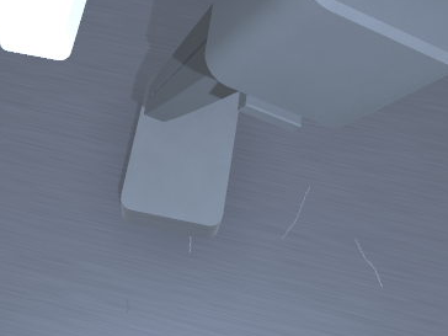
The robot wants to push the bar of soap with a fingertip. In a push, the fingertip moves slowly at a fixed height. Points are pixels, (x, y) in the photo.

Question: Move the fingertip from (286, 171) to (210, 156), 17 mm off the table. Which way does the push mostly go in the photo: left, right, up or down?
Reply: left

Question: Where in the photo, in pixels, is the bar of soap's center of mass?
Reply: (181, 153)

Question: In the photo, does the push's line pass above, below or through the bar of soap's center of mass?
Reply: Through it

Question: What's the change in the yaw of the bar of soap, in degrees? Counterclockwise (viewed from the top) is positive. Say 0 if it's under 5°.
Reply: 0
